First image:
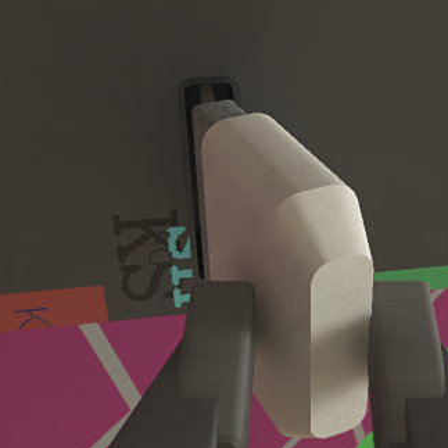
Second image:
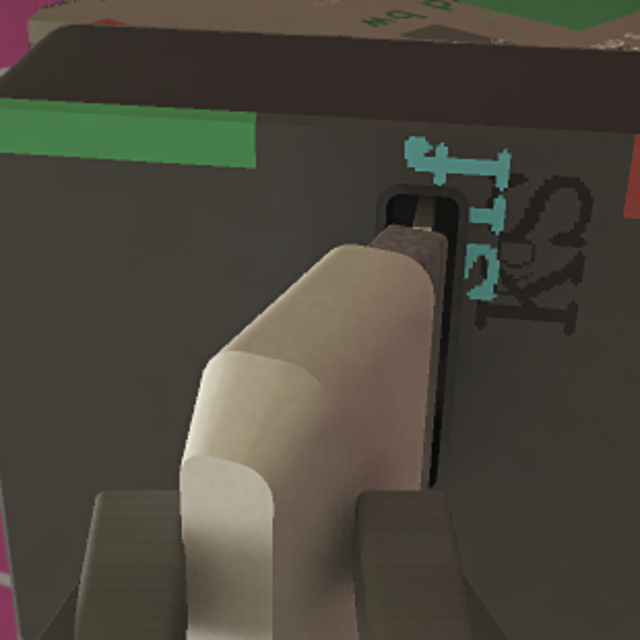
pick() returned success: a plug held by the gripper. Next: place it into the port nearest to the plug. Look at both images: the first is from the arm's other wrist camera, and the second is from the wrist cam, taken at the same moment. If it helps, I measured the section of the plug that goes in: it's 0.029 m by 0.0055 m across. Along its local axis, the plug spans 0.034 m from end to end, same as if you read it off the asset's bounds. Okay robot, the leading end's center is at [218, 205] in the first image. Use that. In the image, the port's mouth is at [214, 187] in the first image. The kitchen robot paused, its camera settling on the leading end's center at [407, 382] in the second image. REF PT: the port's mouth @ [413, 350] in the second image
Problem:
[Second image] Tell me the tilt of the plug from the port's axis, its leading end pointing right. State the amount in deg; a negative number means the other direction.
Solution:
16

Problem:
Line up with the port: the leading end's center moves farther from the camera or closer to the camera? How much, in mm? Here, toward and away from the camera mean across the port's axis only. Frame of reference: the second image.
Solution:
closer, 0.2 mm

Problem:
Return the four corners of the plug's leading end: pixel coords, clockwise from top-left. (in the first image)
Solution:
[190, 105], [232, 97], [242, 292], [205, 301]

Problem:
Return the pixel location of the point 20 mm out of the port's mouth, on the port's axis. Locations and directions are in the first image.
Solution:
[229, 266]

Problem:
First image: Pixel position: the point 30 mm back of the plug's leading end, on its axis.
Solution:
[321, 328]

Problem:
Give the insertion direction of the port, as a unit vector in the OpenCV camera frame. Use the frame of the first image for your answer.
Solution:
[-0.17, -0.56, 0.81]

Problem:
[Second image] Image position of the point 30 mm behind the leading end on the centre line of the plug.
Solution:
[256, 565]

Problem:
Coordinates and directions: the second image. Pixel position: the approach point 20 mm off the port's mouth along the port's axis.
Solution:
[391, 467]

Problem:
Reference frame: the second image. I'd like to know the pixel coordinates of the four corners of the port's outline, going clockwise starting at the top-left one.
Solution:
[387, 192], [460, 197], [436, 489], [372, 483]

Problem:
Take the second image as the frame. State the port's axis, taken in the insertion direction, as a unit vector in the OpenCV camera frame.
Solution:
[0.17, -0.56, 0.81]

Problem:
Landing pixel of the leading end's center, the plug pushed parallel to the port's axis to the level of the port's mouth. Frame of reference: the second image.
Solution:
[413, 353]

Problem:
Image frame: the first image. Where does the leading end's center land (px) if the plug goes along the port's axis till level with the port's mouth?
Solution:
[214, 186]

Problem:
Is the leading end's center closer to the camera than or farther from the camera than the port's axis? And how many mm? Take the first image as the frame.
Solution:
closer, 0.2 mm
